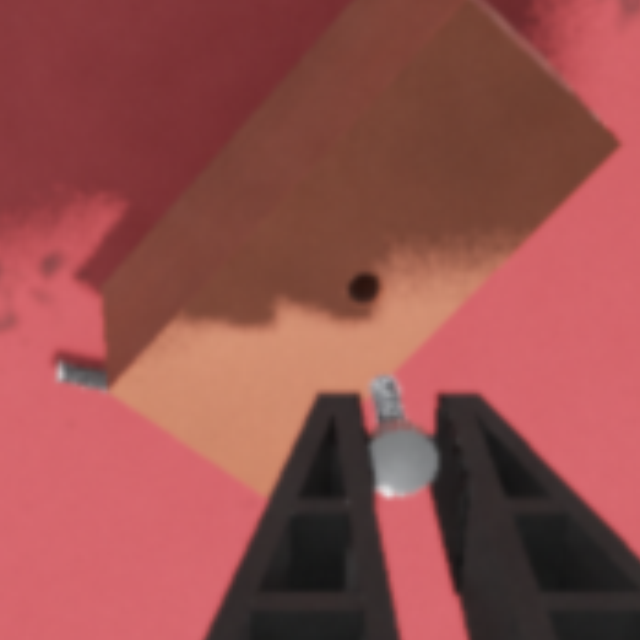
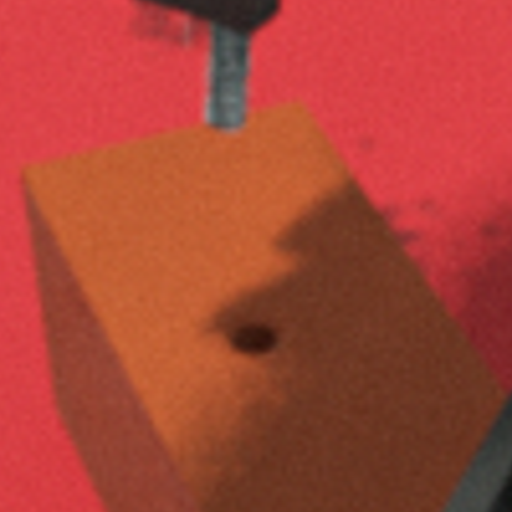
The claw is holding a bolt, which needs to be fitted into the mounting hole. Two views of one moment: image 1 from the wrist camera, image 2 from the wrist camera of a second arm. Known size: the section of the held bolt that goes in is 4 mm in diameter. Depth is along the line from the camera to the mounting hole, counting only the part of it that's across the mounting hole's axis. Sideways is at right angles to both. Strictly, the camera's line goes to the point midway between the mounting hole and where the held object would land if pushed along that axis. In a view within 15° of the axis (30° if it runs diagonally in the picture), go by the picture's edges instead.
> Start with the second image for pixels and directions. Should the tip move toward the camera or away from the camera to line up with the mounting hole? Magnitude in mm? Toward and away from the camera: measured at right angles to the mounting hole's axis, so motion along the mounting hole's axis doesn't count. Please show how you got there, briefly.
The second image: tip at (225, 121), mounting hole at (254, 335)
The first image: tip at (384, 386), mounting hole at (364, 290)
Let g be the gap along the axis, d the offset away from the second image's camera, and s the offset to the right in the second image
s ≈ -1.3 mm
In the second image it looks 19.9 mm out along the axis: 0.77 g + 0.63 d = 19.9
In the first image it looks -2.5 mm across the axis (right is positive): -0.99 d - 0.15 s = -2.5
Solving: g = 23.6 mm, d = 2.7 mm
Answer: toward, 2.7 mm
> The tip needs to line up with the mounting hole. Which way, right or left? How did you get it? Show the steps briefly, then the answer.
Tip at (225, 121), mounting hole at (254, 335)
Gap along the axis ≈ 23.6 mm
Pushed straight in, it lands at (240, 319)
Its miss has a component of 12.9 px left
Scale that way ≈ 10.1 px/mm
Offset = 12.9 / 10.1 = 1.3 mm
Answer: right
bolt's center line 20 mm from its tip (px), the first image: (399, 459)
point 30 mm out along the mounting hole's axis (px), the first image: (407, 394)
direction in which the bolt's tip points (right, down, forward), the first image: [0.00, -0.49, 0.87]
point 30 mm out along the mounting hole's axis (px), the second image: (236, 78)
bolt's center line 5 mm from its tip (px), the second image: (228, 74)
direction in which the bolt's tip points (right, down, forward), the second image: [-0.12, 0.76, 0.64]
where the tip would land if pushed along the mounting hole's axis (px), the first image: (353, 305)
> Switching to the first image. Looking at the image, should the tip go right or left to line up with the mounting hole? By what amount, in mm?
right, 2.5 mm
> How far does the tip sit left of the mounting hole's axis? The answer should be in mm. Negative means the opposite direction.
+2.5
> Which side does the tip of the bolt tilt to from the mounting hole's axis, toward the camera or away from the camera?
away
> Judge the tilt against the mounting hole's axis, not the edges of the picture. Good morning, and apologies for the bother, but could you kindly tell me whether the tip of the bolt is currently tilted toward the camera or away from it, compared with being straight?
Away
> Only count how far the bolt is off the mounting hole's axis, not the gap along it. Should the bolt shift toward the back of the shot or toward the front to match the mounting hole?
Toward the front
